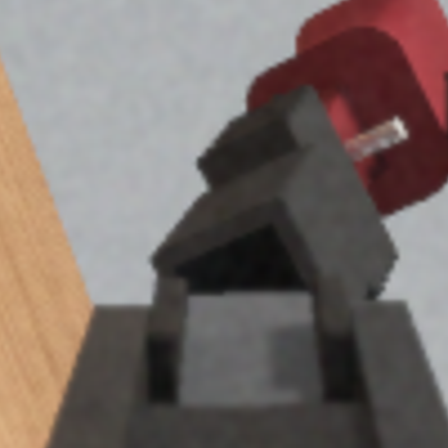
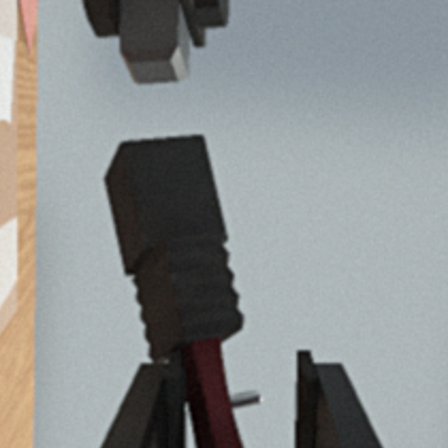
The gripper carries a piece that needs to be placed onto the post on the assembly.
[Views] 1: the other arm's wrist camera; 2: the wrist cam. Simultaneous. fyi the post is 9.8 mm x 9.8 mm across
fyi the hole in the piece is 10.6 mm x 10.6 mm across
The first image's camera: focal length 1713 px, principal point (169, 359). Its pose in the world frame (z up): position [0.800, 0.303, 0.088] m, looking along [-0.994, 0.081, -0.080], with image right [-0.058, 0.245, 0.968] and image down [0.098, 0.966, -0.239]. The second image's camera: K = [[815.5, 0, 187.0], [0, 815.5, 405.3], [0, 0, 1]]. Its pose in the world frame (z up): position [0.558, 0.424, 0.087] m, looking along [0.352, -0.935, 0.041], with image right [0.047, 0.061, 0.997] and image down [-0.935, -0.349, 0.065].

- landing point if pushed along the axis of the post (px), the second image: (154, 72)
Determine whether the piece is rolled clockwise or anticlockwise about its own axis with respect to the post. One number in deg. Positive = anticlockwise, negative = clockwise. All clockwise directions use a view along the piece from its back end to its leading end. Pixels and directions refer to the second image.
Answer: -27
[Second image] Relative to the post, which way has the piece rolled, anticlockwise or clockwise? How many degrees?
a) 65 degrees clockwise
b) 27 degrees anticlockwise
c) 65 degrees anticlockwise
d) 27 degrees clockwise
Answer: d
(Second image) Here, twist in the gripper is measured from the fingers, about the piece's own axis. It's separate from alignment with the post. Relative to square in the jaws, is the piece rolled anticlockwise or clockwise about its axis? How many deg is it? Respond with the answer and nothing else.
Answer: 21 degrees clockwise
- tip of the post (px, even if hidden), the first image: (250, 345)
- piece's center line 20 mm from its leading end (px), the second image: (178, 272)
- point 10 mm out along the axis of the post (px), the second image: (153, 129)
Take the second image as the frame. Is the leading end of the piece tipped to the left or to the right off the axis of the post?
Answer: left
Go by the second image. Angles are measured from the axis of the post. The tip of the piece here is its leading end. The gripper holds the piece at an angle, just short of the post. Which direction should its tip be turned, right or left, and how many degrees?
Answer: Right, 14 degrees
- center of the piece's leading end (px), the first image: (248, 295)
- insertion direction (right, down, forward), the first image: [-0.04, 0.33, -0.94]
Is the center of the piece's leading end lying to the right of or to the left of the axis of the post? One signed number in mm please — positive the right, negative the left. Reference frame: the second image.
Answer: 0
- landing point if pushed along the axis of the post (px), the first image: (249, 347)
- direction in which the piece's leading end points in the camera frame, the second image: [-0.22, -0.97, 0.09]
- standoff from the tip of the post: 15 mm
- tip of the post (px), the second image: (154, 72)
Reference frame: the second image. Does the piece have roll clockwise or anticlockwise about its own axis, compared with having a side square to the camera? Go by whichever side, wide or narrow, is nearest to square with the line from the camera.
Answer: clockwise
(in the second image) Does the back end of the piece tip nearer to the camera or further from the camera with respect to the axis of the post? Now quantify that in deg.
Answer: 1 degree further
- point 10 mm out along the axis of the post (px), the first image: (249, 309)
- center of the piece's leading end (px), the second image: (152, 156)
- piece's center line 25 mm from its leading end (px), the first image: (302, 208)
